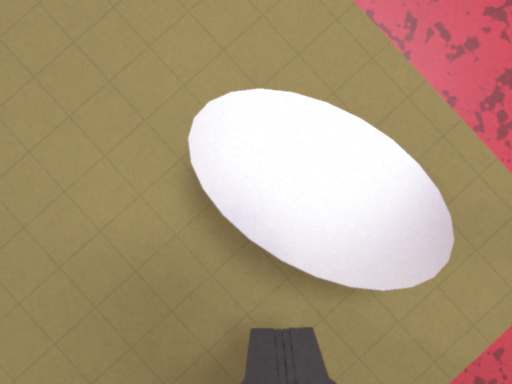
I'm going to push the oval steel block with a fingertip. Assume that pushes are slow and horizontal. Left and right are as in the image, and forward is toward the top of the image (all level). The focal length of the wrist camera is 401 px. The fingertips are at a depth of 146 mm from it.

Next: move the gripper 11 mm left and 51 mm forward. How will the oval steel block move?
It slides, and turns clockwise by about 25° (seen from above).

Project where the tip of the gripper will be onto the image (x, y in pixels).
[249, 204]

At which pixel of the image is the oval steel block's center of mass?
[312, 191]
